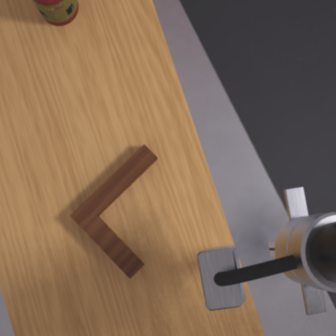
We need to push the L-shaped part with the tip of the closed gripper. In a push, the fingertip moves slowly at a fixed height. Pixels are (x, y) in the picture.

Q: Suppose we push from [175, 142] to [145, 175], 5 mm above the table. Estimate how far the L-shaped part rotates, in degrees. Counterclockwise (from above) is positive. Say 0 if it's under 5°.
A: 0
